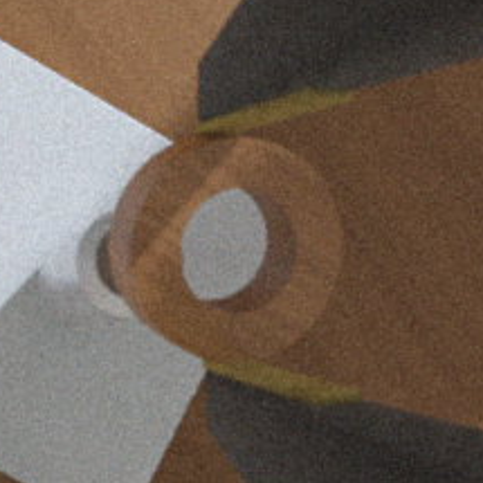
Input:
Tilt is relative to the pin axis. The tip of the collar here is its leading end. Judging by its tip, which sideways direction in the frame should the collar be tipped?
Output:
Right

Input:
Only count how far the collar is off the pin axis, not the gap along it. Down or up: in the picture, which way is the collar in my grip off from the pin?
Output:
up

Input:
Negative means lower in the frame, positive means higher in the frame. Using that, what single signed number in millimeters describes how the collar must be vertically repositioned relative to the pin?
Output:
-2.3 mm

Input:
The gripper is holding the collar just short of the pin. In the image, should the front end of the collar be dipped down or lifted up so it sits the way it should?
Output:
down

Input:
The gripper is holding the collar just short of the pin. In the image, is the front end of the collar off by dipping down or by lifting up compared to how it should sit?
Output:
up

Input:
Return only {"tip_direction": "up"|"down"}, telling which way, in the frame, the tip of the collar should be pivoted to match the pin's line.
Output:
{"tip_direction": "down"}

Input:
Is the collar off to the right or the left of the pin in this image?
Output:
The right
